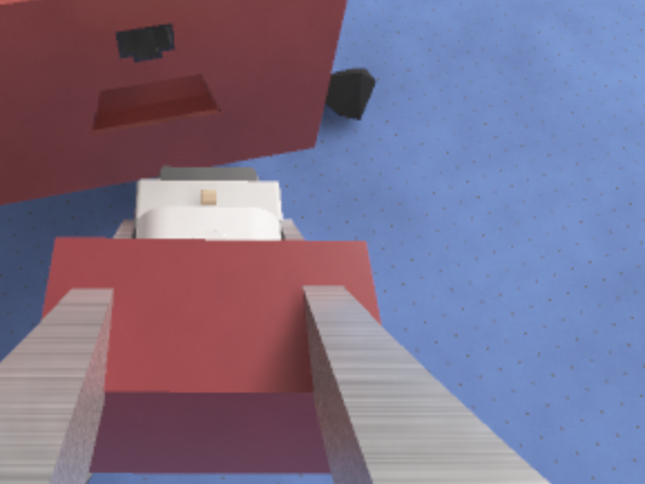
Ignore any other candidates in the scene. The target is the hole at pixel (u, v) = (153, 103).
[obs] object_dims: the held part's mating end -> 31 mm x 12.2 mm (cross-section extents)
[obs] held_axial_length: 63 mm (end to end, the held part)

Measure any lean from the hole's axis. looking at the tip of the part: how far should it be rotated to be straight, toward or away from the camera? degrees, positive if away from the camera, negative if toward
-6.1°
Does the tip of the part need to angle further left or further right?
Further left
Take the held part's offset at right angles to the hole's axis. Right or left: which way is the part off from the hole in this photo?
It's off to the right.
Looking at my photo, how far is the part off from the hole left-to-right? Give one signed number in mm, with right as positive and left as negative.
+9.1 mm
